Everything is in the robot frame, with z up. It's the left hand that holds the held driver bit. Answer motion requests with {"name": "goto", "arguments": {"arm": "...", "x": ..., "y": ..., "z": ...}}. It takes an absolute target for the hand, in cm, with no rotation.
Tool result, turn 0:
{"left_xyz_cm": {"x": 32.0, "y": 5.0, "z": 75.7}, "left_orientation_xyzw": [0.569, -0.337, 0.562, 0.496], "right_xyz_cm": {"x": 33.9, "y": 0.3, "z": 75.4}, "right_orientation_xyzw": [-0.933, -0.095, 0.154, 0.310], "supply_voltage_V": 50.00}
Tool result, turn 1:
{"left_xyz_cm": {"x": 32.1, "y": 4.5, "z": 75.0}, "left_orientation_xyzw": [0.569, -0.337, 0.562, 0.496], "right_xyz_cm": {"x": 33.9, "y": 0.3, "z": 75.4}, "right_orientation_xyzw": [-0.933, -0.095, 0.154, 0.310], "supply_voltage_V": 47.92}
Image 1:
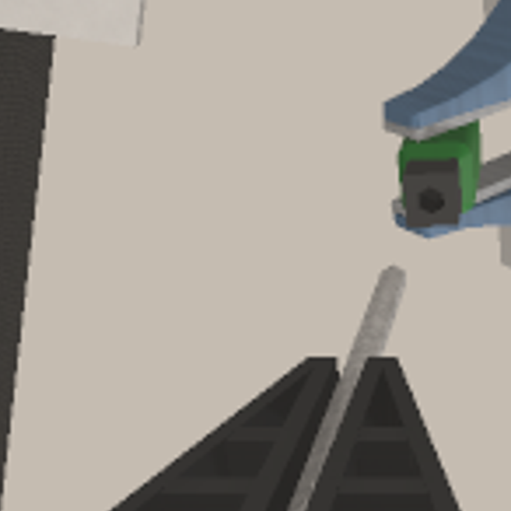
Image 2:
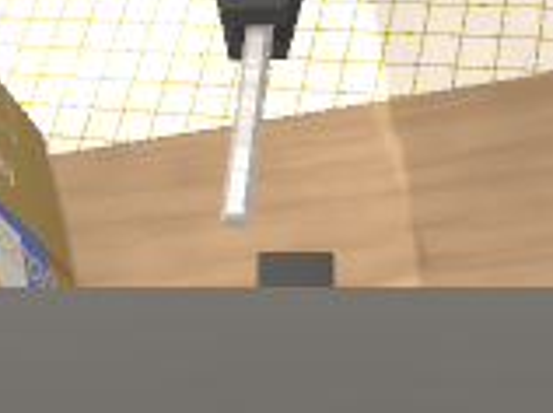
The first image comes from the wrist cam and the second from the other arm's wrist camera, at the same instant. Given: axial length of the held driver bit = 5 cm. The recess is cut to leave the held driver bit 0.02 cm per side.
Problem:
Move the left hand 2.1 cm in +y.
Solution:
{"name": "goto", "arguments": {"arm": "left", "x": 32.1, "y": 6.6, "z": 75.0}}
